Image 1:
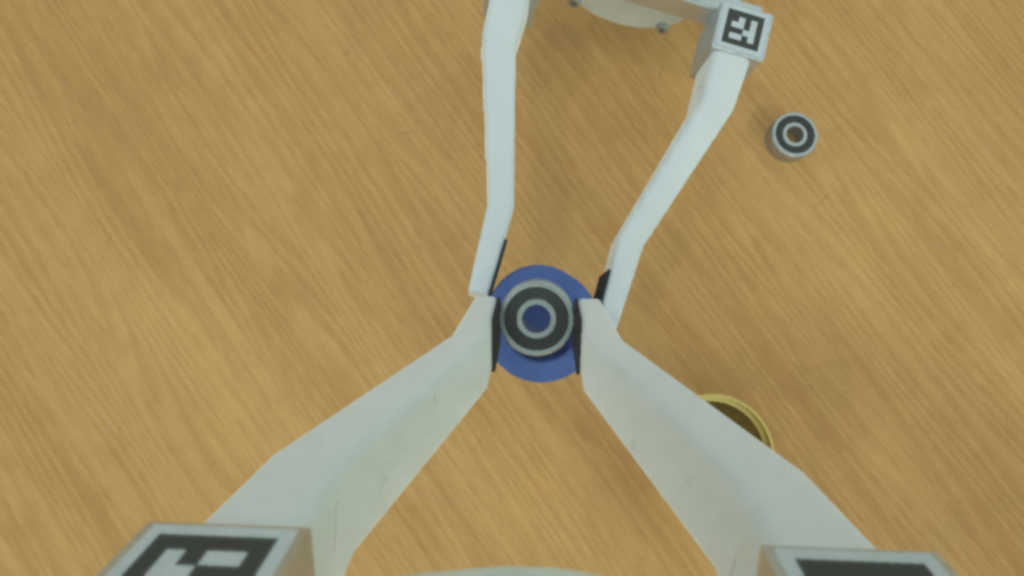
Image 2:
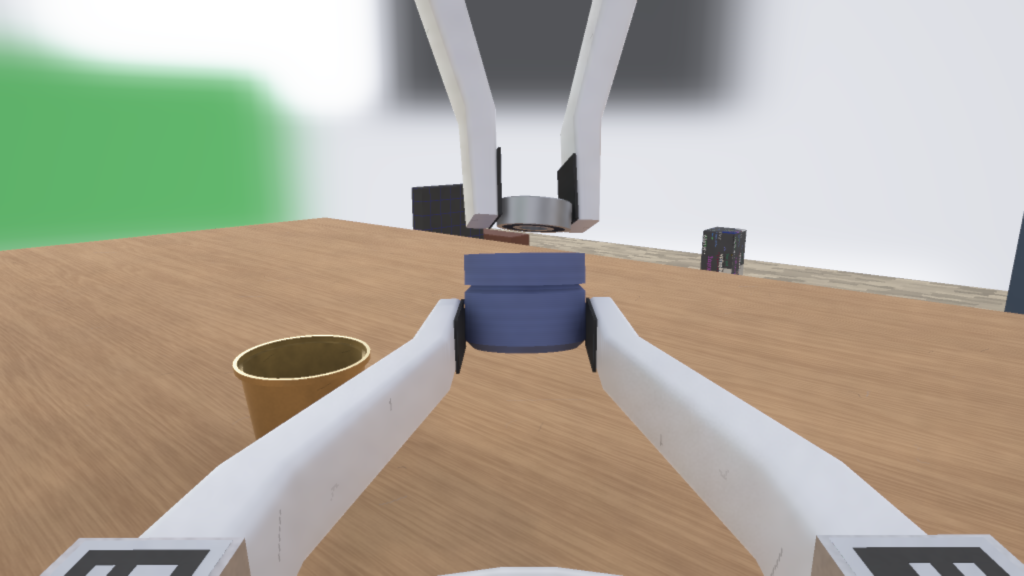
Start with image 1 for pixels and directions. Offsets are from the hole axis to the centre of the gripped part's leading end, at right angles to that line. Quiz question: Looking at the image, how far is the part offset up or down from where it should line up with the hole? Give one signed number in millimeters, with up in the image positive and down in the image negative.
+3.8 mm
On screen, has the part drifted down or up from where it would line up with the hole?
Up
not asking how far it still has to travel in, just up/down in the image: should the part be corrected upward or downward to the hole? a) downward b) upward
a
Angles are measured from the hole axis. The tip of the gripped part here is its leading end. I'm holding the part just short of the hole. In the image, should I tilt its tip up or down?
Down
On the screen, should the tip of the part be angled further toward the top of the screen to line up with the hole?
No
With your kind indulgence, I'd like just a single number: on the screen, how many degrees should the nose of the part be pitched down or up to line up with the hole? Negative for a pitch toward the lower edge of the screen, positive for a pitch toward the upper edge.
-1.8°
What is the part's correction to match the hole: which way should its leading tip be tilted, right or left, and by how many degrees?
Left, 4.5 degrees
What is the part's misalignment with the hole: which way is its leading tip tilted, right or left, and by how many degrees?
Right, 4.5 degrees
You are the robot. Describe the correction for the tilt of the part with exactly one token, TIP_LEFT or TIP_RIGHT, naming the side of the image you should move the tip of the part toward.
TIP_LEFT
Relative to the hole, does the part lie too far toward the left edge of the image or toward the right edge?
It lies too far toward the left edge.
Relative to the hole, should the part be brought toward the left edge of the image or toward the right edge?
It should be brought toward the right edge.
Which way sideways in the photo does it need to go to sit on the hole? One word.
right
